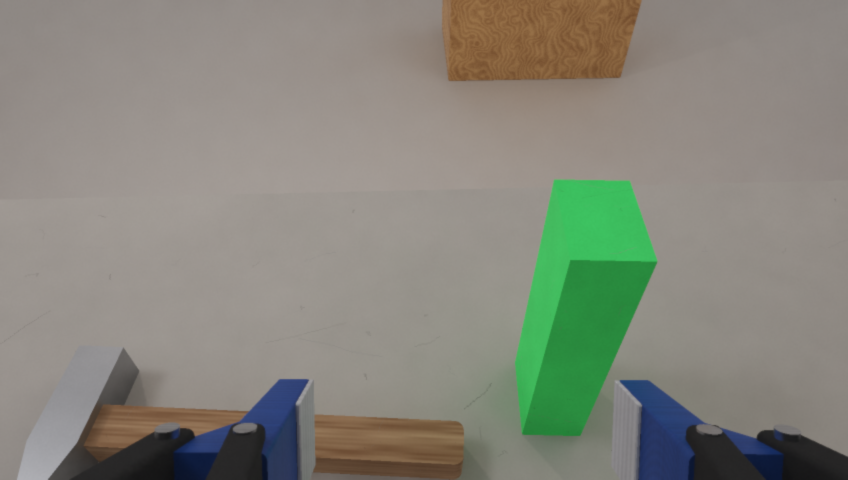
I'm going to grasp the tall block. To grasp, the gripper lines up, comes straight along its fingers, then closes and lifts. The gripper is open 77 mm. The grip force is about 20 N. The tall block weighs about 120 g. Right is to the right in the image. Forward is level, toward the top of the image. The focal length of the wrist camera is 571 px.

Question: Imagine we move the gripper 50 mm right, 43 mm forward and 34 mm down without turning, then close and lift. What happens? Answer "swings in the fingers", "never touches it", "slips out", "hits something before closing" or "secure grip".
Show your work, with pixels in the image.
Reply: Open fingertips: (484, 352) and (702, 353)
Their height above the table: 83 mm
Way in: clear.
Between the pads: nothing. They close 1 mm to the side of it.
Answer: never touches it

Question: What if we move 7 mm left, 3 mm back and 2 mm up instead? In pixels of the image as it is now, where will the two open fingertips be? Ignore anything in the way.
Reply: (282, 430) and (588, 431)

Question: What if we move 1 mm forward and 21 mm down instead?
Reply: (325, 453) and (593, 454)
